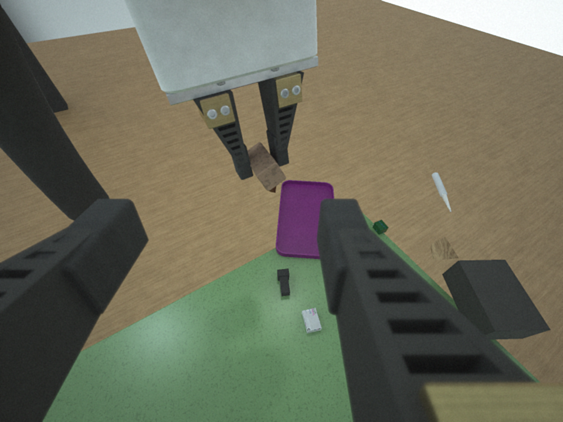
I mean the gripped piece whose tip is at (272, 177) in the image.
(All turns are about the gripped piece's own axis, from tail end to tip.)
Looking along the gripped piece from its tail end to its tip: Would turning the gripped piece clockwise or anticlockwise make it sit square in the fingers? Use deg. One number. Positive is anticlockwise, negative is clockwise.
20
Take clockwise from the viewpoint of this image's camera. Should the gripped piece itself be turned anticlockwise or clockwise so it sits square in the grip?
clockwise
